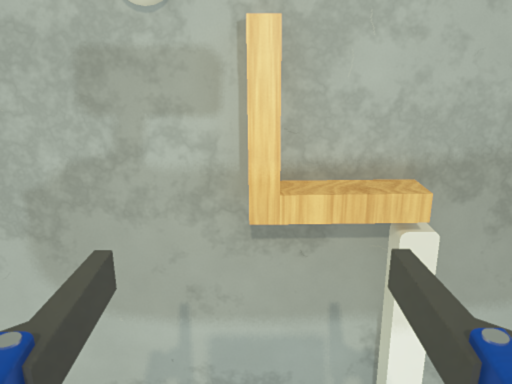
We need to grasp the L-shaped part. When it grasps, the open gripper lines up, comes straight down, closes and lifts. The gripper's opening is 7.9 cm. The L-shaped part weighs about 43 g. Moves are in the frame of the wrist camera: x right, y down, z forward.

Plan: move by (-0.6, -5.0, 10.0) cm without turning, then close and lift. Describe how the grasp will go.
It's held firmly, and lifts cleanly.

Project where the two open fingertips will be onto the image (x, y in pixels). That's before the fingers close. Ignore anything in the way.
(166, 137) and (319, 137)

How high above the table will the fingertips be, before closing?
0.9 cm

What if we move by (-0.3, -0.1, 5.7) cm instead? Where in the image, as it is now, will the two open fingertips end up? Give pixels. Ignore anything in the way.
(151, 242) and (340, 241)

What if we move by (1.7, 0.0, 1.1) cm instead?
(180, 263) and (432, 262)

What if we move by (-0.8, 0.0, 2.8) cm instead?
(117, 255) and (341, 254)
